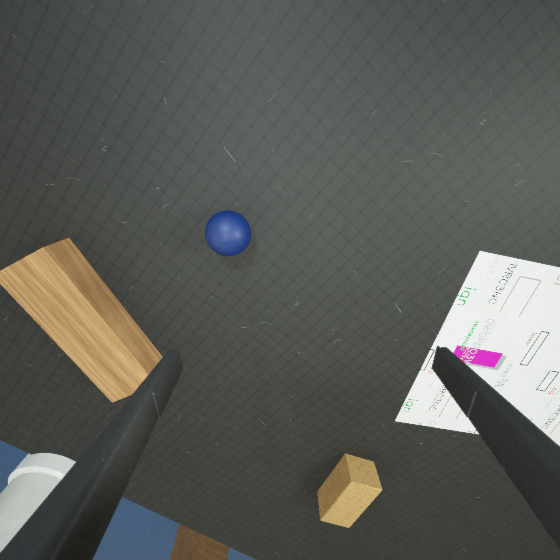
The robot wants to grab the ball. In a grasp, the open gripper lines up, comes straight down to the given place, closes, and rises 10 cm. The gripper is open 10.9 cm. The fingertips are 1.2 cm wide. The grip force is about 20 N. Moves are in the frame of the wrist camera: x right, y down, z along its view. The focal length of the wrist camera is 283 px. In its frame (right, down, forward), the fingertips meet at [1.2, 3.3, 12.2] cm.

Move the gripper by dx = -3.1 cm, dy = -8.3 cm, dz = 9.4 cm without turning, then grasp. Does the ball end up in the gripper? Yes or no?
No

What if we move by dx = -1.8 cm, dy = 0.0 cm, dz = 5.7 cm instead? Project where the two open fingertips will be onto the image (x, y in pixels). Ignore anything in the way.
[184, 333] and [356, 332]

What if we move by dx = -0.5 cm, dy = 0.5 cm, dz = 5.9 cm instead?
[205, 340] and [375, 339]

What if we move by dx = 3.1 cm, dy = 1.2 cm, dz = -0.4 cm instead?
[252, 390] and [514, 389]

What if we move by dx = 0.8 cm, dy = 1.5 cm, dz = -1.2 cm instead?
[190, 406] and [471, 405]
